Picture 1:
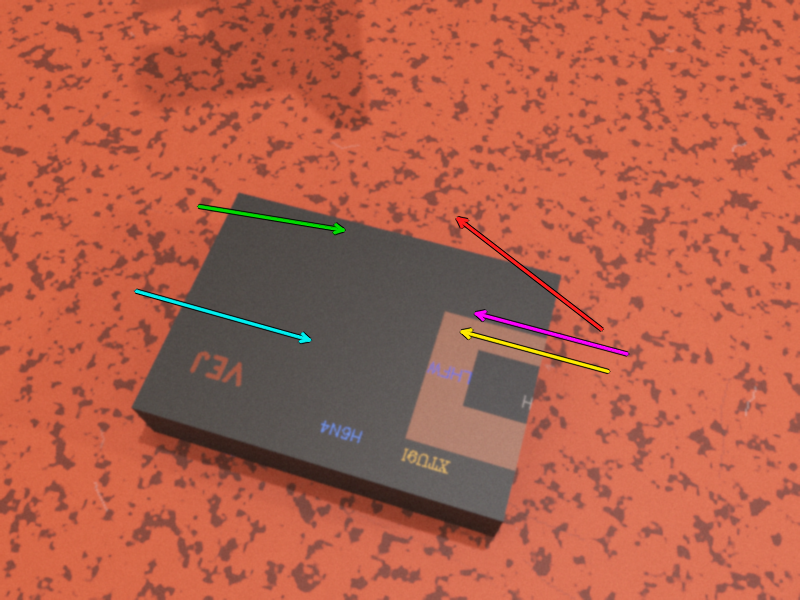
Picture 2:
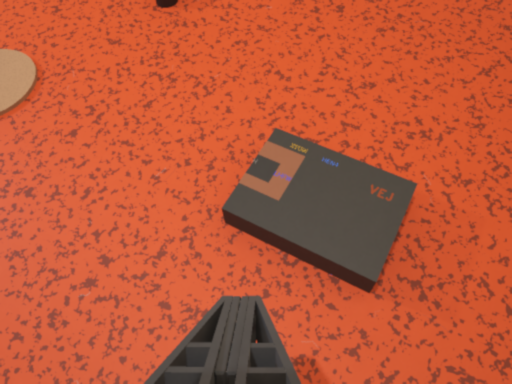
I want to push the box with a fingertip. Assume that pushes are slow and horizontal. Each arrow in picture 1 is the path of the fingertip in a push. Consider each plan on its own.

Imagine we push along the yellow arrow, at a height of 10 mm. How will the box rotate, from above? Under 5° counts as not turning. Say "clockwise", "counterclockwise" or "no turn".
counterclockwise

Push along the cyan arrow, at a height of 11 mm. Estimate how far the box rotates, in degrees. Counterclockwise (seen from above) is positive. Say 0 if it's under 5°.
0

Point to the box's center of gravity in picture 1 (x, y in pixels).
(357, 353)
